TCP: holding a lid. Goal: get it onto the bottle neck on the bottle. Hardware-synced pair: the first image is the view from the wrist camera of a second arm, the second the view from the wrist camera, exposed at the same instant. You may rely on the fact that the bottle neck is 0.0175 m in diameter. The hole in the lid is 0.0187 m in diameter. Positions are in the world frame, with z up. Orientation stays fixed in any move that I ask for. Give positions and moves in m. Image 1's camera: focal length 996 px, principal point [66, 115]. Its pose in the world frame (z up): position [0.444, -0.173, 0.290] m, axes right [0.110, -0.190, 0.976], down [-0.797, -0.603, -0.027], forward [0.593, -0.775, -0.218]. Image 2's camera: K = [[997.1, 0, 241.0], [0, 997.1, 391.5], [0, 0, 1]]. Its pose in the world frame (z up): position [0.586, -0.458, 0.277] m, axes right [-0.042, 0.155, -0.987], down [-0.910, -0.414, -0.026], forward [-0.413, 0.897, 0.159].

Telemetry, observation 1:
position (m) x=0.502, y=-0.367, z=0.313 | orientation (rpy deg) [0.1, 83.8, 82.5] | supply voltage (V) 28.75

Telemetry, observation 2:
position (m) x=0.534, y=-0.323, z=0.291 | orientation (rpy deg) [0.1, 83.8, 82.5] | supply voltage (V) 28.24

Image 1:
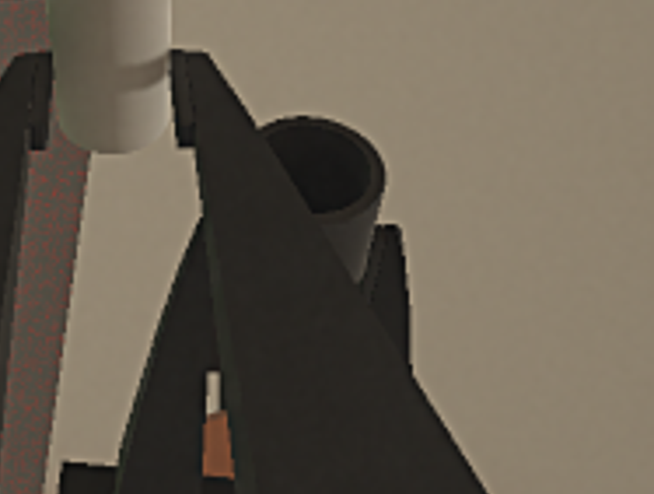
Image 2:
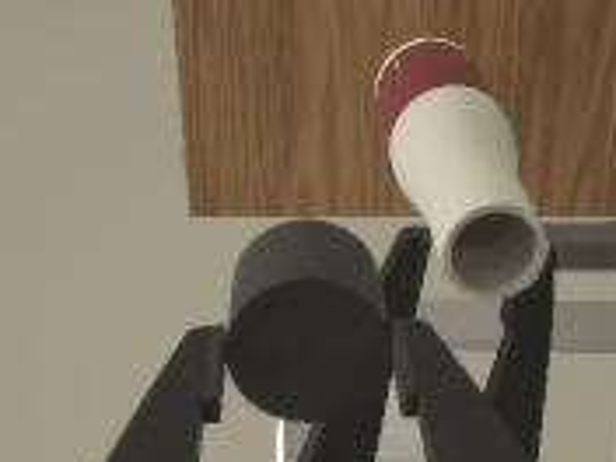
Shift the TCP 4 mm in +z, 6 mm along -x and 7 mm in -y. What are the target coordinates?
x=0.528, y=-0.330, z=0.295
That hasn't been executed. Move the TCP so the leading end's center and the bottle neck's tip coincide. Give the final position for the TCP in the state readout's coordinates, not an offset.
x=0.536, y=-0.311, z=0.261
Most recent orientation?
[0.1, 83.8, 82.5]
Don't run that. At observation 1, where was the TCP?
x=0.502, y=-0.367, z=0.313
